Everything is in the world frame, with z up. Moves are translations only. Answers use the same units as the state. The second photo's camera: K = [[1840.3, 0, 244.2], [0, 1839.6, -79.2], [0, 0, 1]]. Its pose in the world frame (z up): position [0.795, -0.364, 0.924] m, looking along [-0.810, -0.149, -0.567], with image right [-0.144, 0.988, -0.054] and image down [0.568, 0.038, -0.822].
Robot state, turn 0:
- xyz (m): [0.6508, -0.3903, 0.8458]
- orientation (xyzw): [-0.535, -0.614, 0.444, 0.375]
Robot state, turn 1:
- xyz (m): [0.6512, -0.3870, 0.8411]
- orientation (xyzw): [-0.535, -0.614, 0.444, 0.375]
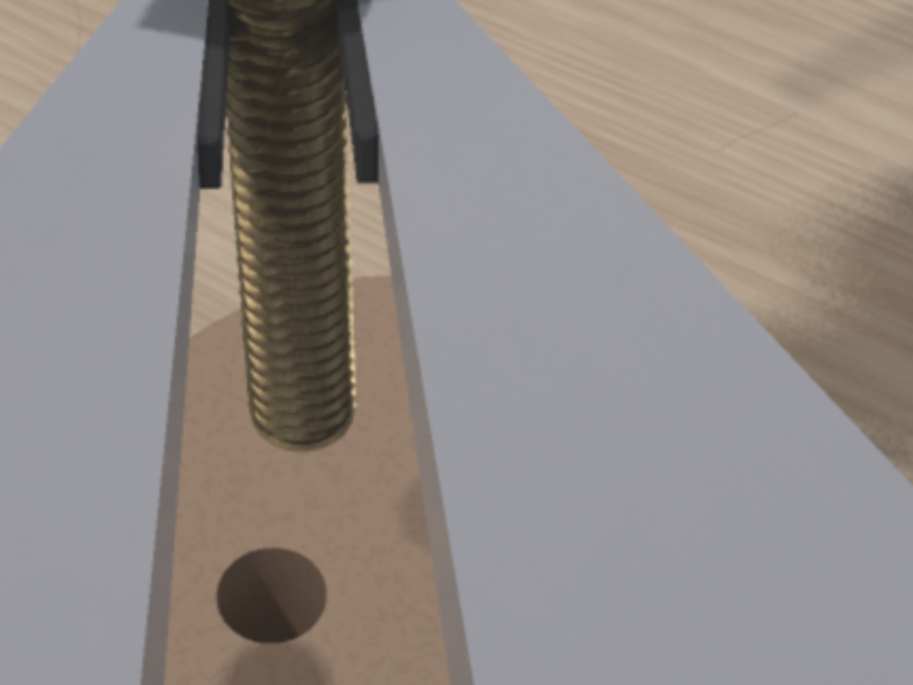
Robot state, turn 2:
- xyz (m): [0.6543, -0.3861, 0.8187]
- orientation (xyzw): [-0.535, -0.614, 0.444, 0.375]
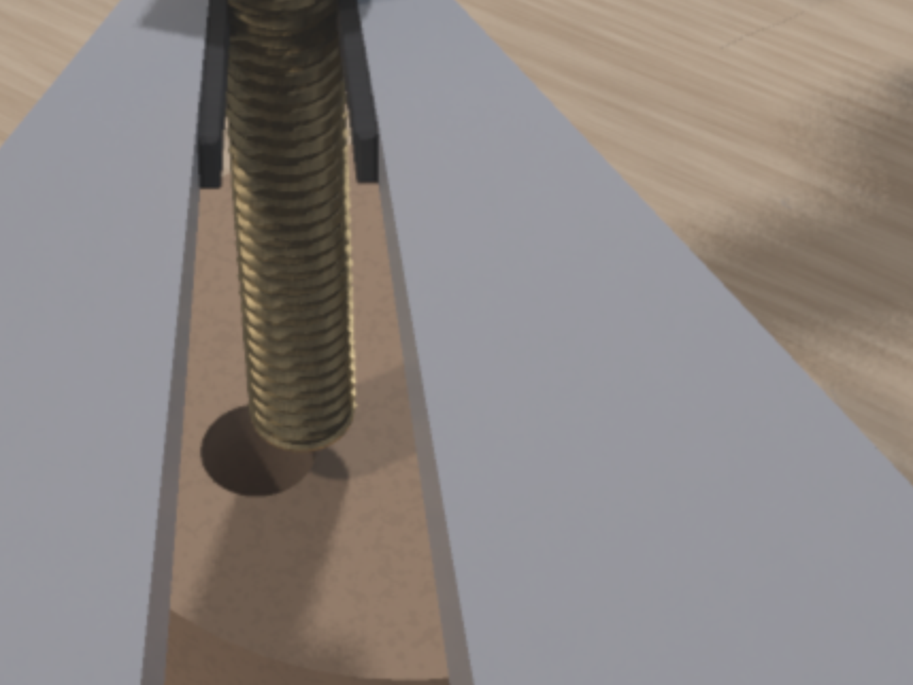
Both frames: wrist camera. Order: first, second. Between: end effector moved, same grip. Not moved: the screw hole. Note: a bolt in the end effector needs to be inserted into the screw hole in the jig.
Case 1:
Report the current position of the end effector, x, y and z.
[0.6543, -0.3861, 0.8187]
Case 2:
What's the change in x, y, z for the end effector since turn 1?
[0.0031, 0.0009, -0.0224]
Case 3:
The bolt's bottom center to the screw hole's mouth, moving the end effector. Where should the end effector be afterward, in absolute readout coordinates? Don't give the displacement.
[0.6541, -0.3914, 0.8116]
